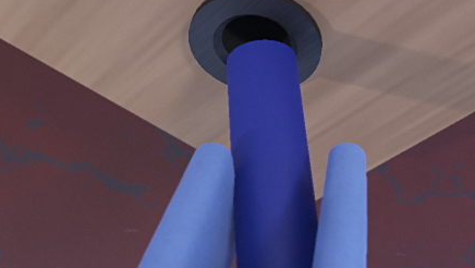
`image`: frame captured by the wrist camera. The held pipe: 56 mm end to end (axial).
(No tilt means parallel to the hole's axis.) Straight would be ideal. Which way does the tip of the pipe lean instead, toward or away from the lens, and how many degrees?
Toward the lens, 7°

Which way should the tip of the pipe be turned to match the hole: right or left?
Right

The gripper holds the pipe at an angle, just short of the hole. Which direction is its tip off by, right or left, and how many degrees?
Left, 13 degrees

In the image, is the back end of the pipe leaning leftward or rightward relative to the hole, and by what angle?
Rightward, 13°

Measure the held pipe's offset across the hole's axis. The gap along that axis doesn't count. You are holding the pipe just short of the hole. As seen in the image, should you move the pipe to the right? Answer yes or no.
No

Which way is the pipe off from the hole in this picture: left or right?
right
